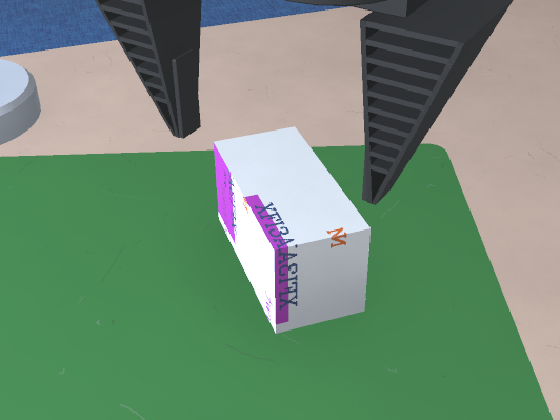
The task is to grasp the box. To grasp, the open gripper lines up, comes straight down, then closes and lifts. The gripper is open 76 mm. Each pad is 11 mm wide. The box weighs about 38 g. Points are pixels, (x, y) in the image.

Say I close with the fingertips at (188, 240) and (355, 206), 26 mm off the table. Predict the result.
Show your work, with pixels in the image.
Way in: clear.
The fingers overlap it by 18 mm from their tips.
Width at the pads: 40 mm
Once gripped, the pads press on it head-on.
Weight: about 38 g
Center of mass: (285, 223), 4 mm horizontally from the middle of where it's gripped
The pads can hold that.
Answer: It's held firmly, and lifts cleanly.
